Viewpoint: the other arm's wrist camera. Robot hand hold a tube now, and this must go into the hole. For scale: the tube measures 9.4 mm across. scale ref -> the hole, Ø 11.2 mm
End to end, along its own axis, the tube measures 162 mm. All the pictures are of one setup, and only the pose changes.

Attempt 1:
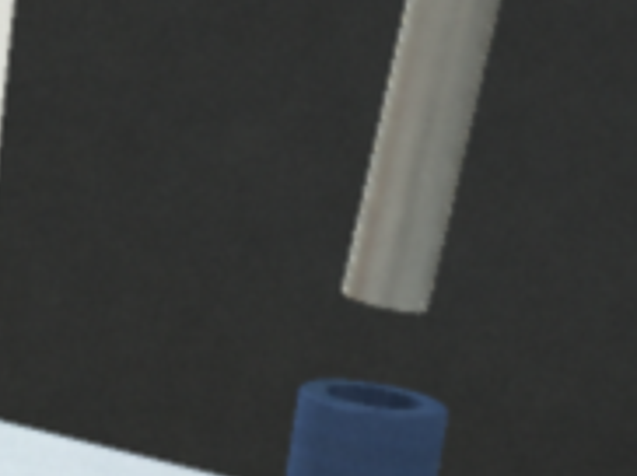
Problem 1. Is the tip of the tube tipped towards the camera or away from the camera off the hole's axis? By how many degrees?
away, 1 degree
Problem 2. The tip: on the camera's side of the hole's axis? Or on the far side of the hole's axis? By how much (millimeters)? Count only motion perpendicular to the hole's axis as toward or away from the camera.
camera's side, 1.6 mm
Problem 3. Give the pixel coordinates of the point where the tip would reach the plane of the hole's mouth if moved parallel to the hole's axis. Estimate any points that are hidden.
(368, 398)
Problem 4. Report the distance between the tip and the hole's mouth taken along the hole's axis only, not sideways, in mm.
11.2 mm

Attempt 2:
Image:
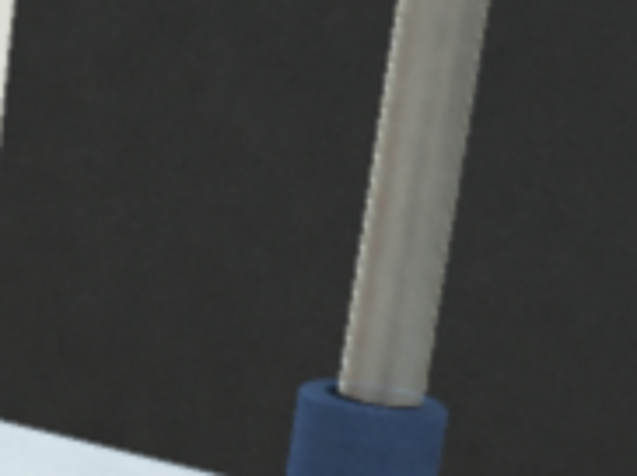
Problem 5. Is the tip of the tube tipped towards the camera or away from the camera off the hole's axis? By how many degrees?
0 degrees
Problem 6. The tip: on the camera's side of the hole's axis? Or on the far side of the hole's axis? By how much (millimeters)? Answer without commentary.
far side, 0.3 mm
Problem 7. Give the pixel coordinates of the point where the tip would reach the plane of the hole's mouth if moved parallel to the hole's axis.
(380, 397)
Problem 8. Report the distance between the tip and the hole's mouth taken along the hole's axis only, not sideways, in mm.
0.2 mm

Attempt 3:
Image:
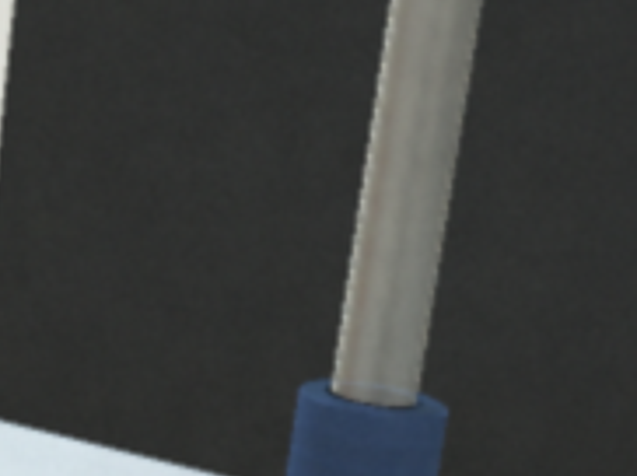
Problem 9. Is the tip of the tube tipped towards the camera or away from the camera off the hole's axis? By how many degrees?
0 degrees
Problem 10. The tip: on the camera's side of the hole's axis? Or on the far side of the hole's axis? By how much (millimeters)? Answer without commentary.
0.0 mm
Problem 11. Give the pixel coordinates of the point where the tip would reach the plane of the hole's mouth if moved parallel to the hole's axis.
(373, 396)
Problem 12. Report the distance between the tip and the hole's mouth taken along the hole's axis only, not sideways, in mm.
0.1 mm
